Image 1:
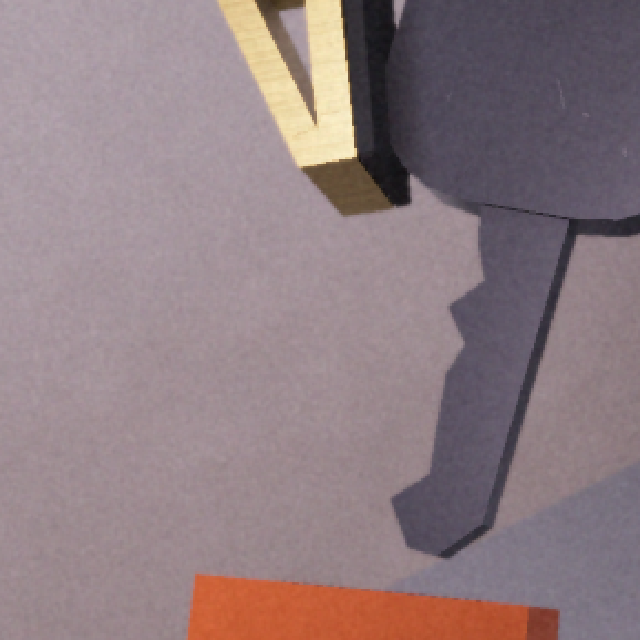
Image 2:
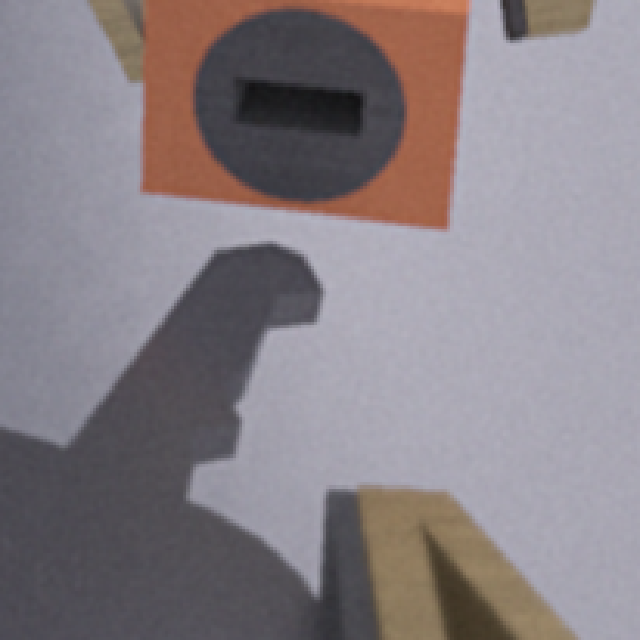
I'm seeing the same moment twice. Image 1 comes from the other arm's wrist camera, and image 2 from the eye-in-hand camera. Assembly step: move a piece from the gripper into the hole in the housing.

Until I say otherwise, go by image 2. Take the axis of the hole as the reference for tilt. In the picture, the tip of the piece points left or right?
right
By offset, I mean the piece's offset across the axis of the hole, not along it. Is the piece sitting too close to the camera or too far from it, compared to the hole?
Too far
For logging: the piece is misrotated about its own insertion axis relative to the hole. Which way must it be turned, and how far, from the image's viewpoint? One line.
counterclockwise 8 degrees
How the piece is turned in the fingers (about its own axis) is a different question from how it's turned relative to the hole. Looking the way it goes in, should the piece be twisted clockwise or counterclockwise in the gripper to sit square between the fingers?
It should be twisted counterclockwise in the gripper.
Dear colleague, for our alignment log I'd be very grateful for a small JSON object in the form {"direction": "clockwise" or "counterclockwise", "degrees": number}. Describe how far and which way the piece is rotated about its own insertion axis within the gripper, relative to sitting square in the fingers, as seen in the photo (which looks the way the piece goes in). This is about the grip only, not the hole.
{"direction": "clockwise", "degrees": 8}
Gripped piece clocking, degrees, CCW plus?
-8°
